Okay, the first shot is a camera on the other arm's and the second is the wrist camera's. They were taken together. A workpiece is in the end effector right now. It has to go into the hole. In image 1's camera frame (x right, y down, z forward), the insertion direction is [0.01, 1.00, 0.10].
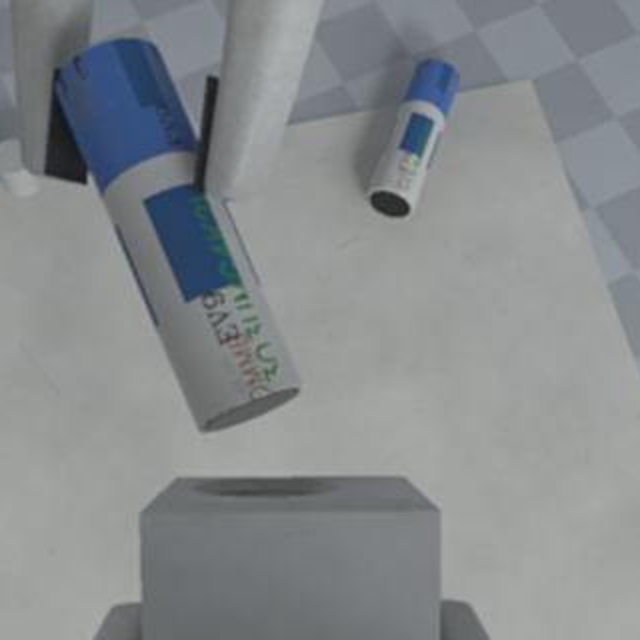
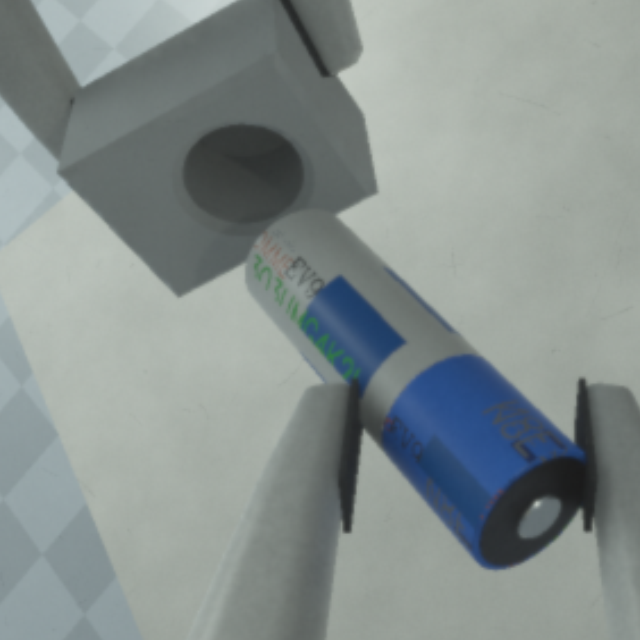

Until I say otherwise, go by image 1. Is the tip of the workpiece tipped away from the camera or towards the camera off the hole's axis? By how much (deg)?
12° towards
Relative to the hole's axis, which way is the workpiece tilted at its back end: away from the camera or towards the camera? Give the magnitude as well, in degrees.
12° away
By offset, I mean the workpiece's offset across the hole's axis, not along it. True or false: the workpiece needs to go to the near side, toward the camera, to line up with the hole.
True
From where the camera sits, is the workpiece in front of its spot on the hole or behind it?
behind
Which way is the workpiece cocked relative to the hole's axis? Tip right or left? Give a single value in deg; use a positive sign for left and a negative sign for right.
-22
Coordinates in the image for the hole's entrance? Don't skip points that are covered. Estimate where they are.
(267, 486)
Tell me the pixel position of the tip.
(252, 411)
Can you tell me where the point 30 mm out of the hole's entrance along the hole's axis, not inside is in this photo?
(265, 308)
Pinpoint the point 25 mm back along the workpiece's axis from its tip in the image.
(199, 287)
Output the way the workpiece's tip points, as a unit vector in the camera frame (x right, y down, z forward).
[0.39, 0.92, -0.09]
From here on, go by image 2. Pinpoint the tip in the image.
(297, 259)
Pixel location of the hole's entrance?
(244, 180)
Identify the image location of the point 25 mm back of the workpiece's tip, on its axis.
(368, 334)
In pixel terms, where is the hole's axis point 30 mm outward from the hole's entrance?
(245, 283)
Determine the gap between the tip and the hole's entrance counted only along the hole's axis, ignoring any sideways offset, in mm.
12
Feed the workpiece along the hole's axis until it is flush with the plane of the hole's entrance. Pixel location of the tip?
(294, 219)
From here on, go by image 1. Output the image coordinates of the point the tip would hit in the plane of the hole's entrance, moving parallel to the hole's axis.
(253, 478)
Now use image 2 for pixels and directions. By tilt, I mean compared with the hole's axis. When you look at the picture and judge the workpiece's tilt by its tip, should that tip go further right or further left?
The tip should go further right.
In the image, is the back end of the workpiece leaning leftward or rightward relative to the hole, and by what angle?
Rightward, 25°
